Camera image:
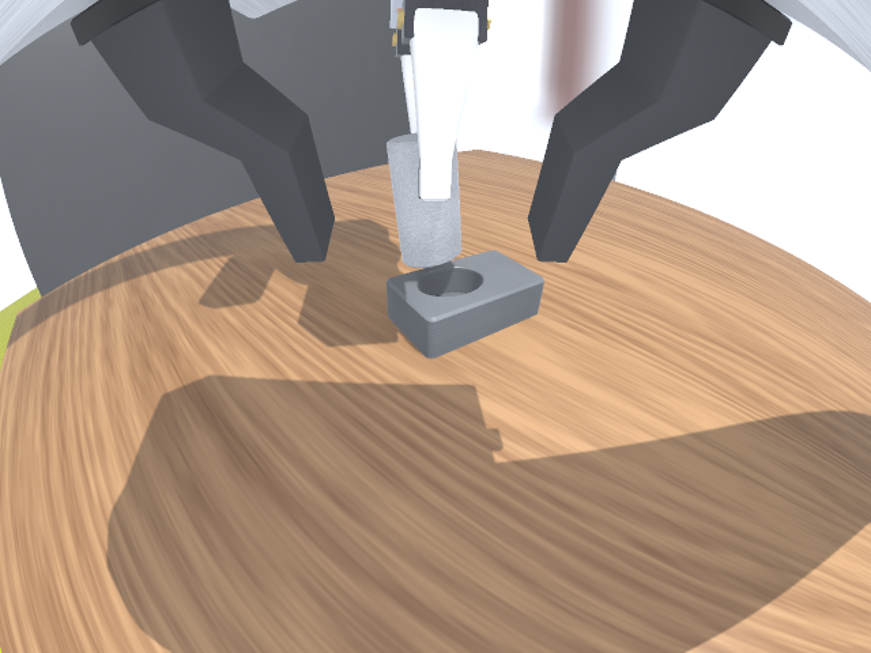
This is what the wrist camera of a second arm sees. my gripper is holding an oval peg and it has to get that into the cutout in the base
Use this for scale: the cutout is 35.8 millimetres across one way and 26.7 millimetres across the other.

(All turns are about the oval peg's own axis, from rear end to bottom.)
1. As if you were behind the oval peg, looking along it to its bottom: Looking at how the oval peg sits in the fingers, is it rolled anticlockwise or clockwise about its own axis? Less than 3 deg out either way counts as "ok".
Anticlockwise

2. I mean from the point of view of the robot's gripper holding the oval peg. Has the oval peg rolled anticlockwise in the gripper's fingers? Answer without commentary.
Yes

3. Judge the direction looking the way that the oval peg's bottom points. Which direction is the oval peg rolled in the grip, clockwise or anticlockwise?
Anticlockwise

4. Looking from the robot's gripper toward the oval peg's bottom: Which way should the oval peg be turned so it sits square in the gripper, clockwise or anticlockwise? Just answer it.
Clockwise
